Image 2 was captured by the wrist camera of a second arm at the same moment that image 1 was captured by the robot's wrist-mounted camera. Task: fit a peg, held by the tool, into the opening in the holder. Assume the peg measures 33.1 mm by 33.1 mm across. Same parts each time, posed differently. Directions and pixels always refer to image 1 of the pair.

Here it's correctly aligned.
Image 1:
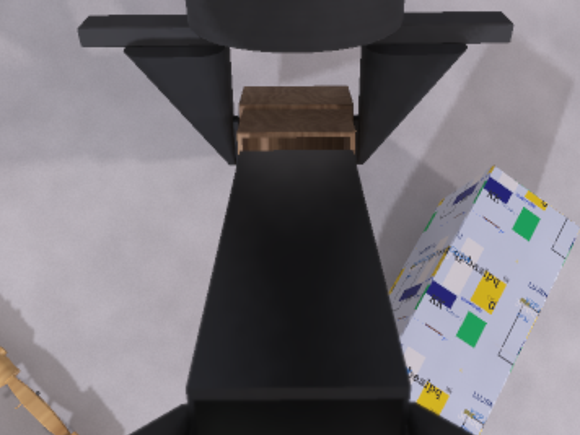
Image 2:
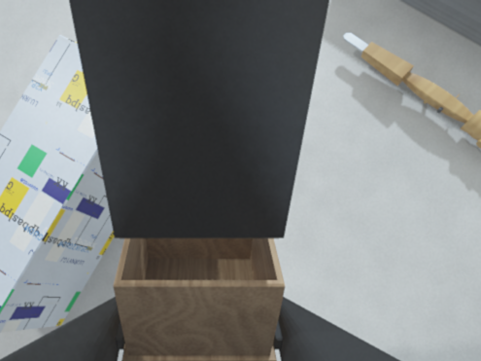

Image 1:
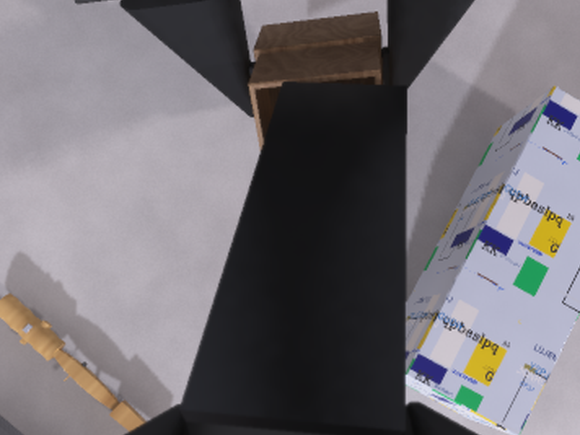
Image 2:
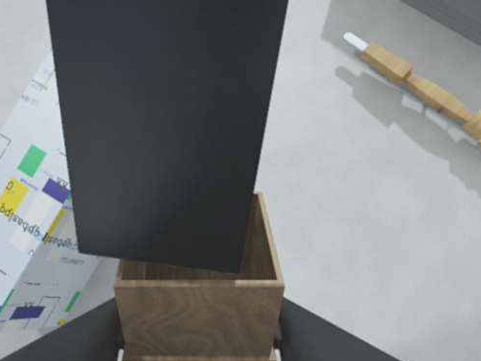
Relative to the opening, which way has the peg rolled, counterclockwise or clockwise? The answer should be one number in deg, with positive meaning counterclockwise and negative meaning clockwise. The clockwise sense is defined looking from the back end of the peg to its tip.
-7
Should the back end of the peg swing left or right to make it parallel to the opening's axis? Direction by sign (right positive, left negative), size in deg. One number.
4
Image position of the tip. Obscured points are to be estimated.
[342, 137]
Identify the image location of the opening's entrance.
[320, 140]
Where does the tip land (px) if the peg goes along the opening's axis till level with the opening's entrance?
[342, 133]
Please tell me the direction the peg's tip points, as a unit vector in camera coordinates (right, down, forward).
[0.13, -0.71, 0.69]
